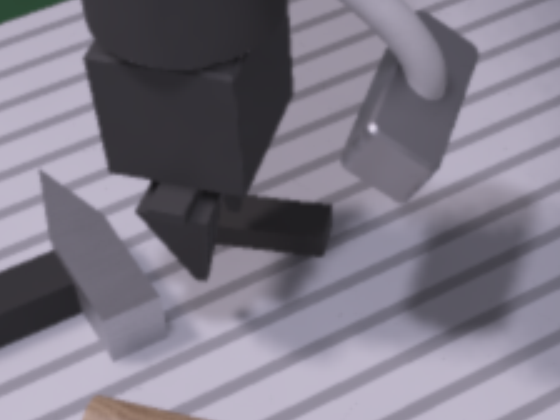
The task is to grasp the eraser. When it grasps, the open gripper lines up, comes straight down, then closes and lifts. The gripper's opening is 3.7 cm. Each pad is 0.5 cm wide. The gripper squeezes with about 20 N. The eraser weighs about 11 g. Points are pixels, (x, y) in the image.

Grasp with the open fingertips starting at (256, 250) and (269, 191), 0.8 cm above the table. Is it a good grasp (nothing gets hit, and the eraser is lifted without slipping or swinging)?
Yes.
